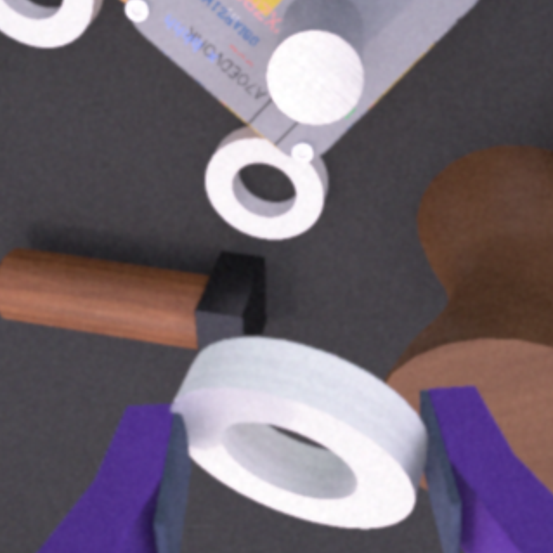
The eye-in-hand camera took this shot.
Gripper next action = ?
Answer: Swing the held part's tail end 14.9° to the right and 23.4° toward the viewer, pivoting on its leading end. Move the held part 5.8 mm to the left and 28.9 mm toward the viewer. Then push it straight on.

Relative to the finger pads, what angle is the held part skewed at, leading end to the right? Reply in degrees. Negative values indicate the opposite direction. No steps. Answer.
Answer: 22.6

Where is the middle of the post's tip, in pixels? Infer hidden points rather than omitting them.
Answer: (315, 78)

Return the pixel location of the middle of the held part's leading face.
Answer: (308, 413)

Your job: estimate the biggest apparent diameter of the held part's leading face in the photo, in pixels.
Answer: 251

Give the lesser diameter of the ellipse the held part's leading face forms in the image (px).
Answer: 114

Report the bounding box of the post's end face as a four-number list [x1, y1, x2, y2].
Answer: [268, 31, 363, 123]

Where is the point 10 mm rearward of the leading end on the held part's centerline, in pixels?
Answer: (289, 462)

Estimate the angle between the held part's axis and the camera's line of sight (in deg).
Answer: 63.3

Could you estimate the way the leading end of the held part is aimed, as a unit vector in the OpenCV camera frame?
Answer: [0.32, -0.74, 0.58]

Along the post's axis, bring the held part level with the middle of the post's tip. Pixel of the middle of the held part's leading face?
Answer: (326, 183)
